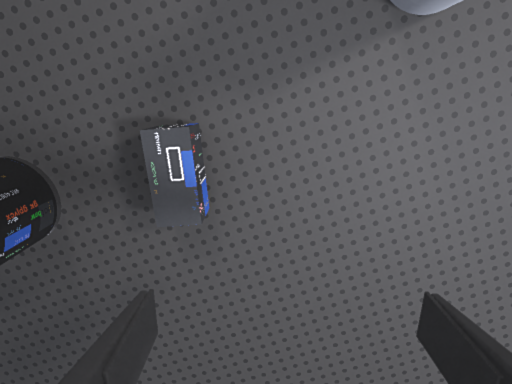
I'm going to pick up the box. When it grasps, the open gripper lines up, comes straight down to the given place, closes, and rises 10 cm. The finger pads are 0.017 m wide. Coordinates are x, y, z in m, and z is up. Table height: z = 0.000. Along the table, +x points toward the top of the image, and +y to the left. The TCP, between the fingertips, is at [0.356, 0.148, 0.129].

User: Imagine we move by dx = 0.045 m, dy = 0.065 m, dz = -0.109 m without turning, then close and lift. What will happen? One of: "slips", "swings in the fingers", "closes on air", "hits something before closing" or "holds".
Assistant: holds

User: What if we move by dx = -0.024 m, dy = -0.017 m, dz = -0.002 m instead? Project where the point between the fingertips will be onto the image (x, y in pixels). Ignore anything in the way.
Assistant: [333, 367]

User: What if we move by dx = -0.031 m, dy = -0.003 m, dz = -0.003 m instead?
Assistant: [294, 381]

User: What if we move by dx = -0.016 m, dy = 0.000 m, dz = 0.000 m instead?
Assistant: [285, 353]

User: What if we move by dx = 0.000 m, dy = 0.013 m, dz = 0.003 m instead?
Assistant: [246, 318]
